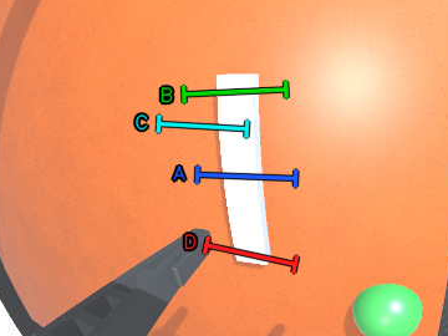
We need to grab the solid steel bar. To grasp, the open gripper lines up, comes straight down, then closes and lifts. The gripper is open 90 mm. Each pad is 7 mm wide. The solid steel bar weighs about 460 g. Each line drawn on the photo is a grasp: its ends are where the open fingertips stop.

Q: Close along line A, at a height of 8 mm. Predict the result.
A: It's held firmly, and lifts cleanly.
